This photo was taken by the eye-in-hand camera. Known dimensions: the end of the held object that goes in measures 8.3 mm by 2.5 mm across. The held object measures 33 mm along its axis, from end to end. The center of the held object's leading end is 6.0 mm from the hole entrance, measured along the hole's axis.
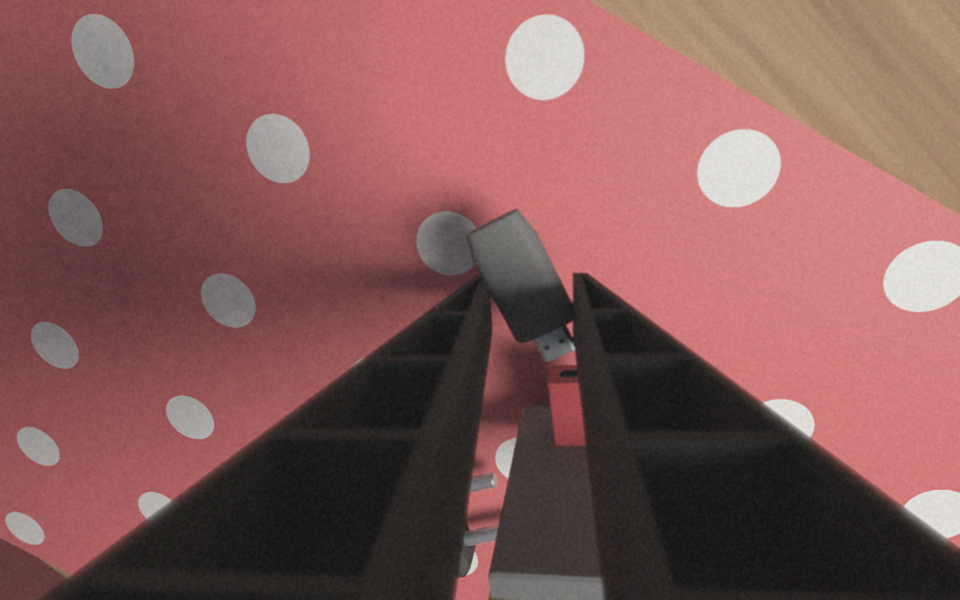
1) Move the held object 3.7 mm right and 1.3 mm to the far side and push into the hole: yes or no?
No. Swing the held object's rear end 20 degrees right and 3 degrees to the near side, pivoting on its tip. Roll it 6 degrees clockwise, as seen from its rear end. Then make that move, and push it straight in.
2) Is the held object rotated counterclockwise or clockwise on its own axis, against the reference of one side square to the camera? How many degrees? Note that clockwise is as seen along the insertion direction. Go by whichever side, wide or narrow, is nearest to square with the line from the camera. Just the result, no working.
10 degrees clockwise
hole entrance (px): (578, 373)
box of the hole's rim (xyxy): [559, 369, 598, 377]
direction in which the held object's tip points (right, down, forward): [0.47, 0.85, 0.25]
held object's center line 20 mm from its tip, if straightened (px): (552, 270)
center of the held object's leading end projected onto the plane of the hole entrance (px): (563, 377)
